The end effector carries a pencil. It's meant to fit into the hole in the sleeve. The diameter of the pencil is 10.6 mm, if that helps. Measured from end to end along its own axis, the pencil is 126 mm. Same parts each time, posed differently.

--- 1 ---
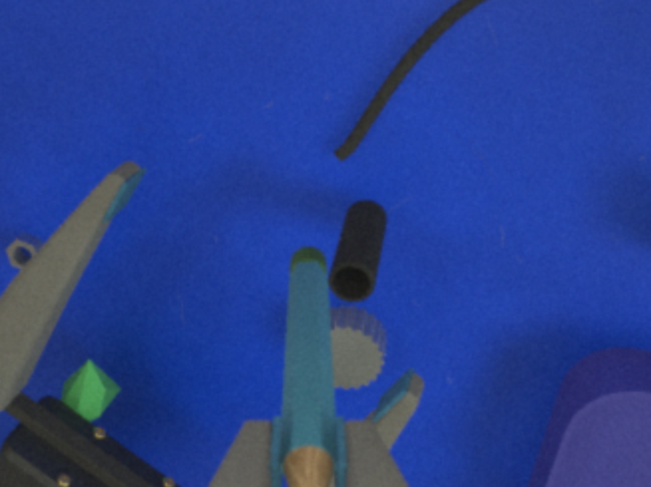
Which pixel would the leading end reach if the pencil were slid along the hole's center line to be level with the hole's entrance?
(312, 251)

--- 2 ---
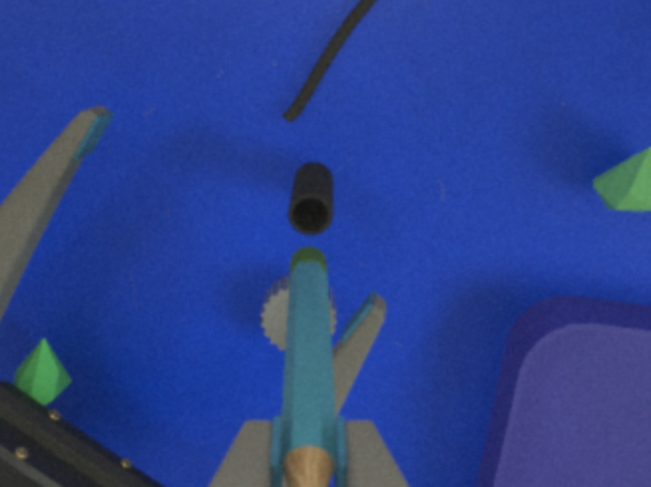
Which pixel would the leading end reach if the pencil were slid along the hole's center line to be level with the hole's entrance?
(310, 233)

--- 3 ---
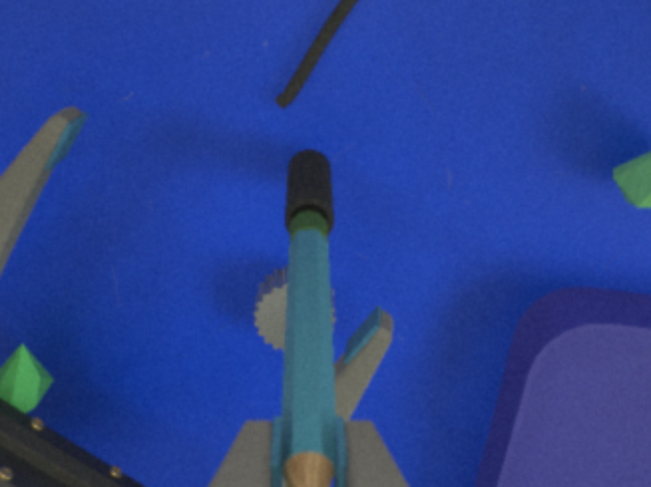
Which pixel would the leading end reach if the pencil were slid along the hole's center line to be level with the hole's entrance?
(308, 221)

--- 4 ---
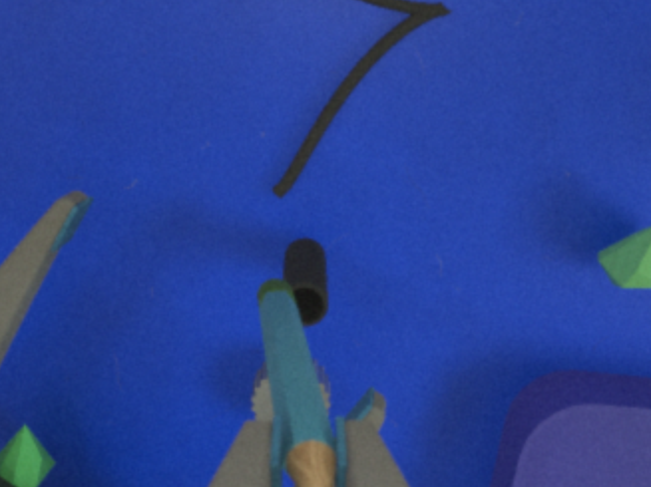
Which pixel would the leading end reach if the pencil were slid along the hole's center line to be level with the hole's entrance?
(275, 291)

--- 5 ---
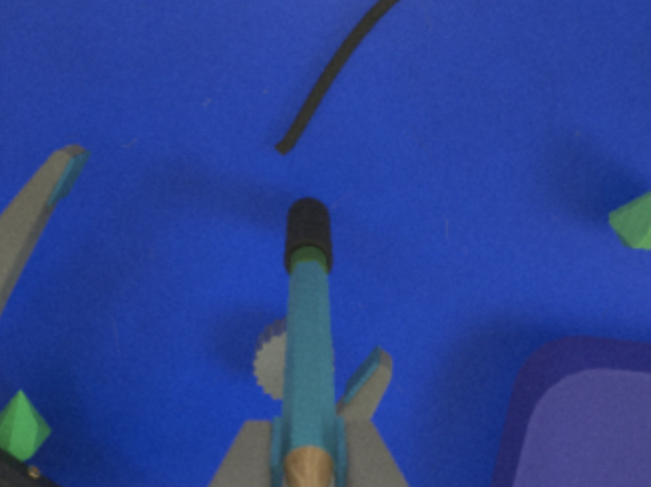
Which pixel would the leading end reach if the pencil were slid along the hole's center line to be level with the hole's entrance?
(308, 261)

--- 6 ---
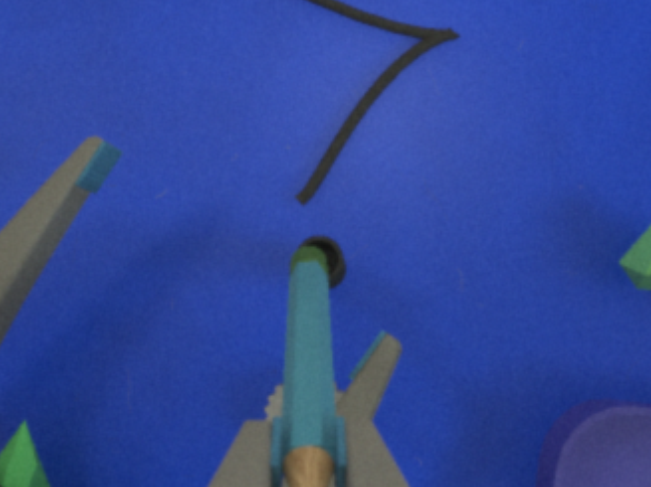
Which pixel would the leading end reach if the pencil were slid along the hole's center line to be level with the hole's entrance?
(309, 263)

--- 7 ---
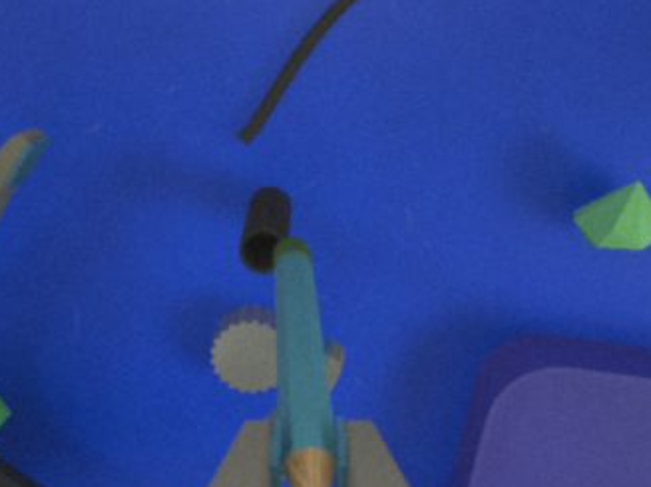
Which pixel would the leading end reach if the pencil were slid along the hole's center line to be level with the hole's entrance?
(292, 252)

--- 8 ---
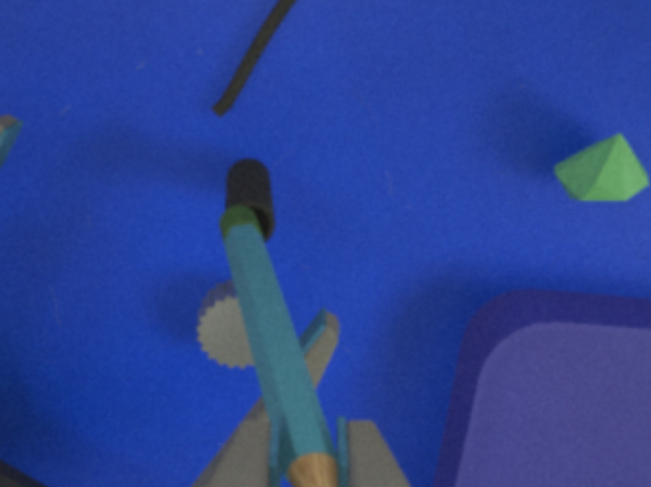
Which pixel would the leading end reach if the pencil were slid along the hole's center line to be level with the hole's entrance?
(237, 219)
